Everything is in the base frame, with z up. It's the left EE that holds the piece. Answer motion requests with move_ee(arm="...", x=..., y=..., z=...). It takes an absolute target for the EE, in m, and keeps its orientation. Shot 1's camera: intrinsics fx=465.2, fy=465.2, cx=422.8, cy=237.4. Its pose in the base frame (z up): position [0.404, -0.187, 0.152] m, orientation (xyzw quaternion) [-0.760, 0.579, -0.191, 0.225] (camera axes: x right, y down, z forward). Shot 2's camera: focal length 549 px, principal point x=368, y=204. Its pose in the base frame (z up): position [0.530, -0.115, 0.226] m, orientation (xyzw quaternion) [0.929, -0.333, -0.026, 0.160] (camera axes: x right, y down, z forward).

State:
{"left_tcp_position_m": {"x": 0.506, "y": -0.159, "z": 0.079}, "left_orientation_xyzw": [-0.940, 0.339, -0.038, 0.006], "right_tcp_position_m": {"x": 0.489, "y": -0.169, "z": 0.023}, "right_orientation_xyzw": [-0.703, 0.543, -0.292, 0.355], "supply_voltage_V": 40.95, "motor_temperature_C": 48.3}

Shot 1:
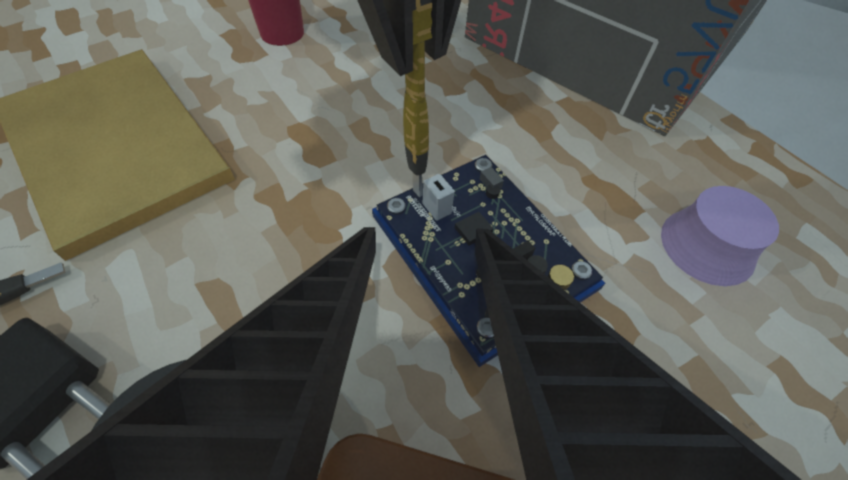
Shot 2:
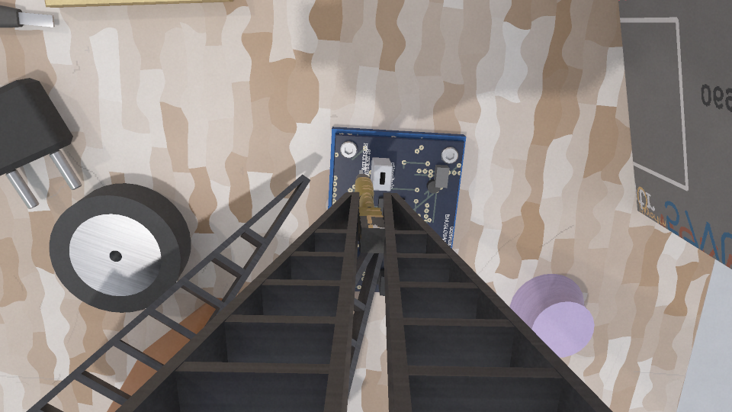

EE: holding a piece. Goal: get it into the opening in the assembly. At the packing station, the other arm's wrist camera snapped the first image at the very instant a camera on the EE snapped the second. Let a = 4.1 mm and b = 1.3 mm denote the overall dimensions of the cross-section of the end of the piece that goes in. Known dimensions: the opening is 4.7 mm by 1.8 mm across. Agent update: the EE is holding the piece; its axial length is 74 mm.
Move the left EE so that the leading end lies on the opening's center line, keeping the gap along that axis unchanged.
move_ee(arm="left", x=0.511, y=-0.165, z=0.079)
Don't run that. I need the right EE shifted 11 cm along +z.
move_ee(arm="right", x=0.489, y=-0.169, z=0.133)
